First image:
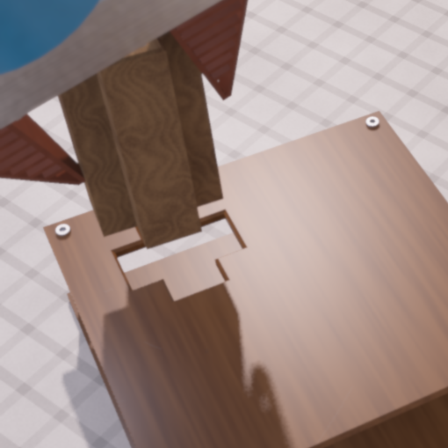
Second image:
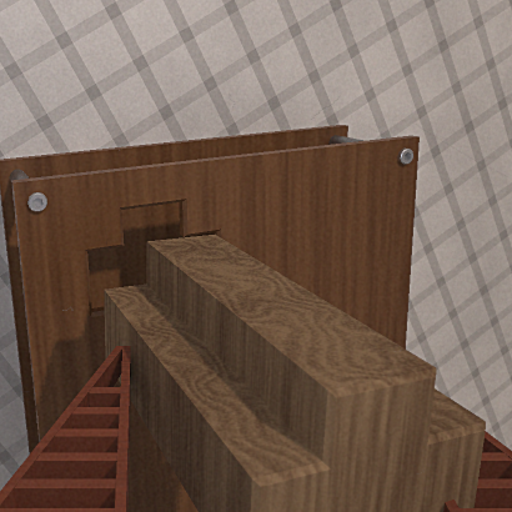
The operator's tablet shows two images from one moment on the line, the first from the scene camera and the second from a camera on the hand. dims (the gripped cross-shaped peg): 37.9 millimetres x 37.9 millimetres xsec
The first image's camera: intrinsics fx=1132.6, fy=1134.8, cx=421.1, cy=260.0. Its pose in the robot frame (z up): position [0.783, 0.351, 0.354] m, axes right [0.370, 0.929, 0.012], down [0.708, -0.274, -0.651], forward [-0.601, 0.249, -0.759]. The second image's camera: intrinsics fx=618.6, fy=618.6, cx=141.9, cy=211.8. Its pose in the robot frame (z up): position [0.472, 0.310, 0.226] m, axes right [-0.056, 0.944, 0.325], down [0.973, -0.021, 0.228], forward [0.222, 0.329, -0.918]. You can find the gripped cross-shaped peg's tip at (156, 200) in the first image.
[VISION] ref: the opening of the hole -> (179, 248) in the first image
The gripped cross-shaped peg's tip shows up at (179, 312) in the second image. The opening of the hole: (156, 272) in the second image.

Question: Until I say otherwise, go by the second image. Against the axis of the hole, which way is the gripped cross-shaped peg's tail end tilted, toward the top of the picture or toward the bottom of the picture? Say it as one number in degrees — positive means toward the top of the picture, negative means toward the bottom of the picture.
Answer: 0
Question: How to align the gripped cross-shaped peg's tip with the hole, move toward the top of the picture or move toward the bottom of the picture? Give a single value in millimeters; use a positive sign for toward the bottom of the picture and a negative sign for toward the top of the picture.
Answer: -1.2
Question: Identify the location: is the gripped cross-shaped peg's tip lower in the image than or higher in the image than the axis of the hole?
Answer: lower
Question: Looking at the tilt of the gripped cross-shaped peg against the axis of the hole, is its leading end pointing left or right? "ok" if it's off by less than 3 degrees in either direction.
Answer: ok
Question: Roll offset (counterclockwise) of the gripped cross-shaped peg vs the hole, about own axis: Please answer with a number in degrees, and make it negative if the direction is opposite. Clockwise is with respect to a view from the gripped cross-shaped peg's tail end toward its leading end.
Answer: -3
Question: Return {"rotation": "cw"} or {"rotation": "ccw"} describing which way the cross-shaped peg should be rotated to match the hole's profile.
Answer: {"rotation": "ccw"}
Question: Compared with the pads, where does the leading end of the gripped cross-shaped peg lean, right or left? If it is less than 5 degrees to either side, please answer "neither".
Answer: left
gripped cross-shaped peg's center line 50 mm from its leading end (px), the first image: (127, 76)
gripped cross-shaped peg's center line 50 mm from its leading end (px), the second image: (292, 424)
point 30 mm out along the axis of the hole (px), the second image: (200, 312)
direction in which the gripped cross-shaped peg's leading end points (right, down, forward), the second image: [-0.32, -0.23, 0.92]
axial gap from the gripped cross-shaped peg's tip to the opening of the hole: 25.5 mm
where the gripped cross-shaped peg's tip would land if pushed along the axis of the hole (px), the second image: (144, 277)
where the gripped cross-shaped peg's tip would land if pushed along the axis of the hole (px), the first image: (169, 254)
